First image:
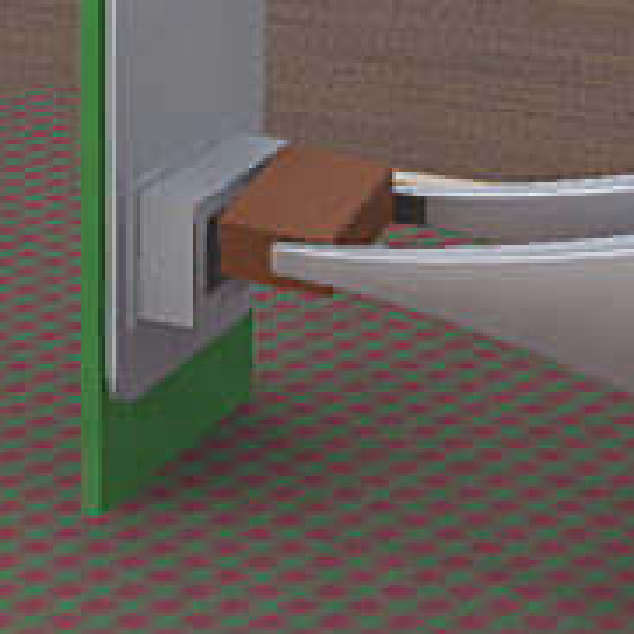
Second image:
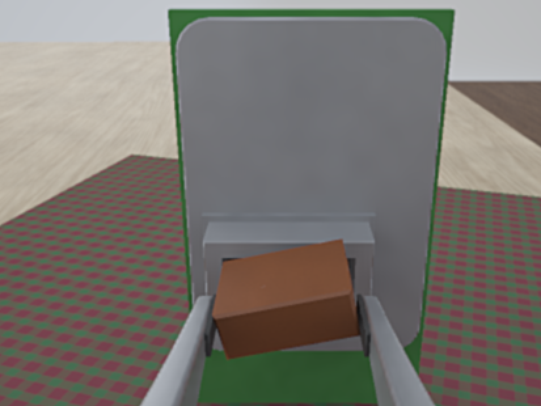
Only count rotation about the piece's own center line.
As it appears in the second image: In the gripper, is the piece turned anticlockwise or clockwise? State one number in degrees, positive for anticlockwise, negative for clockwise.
13
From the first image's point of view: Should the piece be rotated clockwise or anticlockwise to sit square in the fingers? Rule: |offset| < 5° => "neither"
clockwise
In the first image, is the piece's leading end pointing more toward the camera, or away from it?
away
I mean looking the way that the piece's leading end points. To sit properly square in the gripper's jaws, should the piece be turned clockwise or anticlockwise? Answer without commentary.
clockwise
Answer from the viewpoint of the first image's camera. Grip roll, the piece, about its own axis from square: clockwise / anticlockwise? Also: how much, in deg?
anticlockwise, 13°
